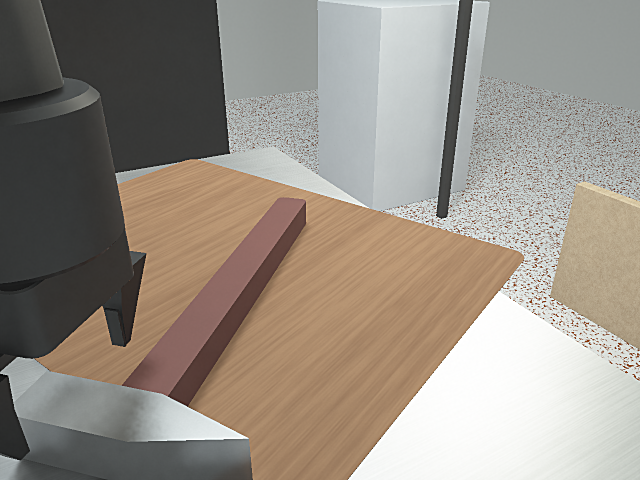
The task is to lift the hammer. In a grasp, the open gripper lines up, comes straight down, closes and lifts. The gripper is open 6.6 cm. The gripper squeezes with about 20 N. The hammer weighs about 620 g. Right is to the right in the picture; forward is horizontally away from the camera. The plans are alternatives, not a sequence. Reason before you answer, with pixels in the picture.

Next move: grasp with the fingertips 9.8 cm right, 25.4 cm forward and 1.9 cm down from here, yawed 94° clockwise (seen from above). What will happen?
Open fingertips: (271, 198) and (341, 208)
Their height above the table: 1.2 cm
Way in: clear.
Between the pads: nothing. They close 0.9 cm to the side of it.
Answer: The fingers miss it, and close on air.

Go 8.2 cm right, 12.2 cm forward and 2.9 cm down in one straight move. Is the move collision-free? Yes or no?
Path of the gripper's tip: (76, 391) to (279, 294)
Height above the table: 3.1 cm to 0.2 cm
After 1.8 cm, a finger hits the hammer at (70, 428).
Answer: No
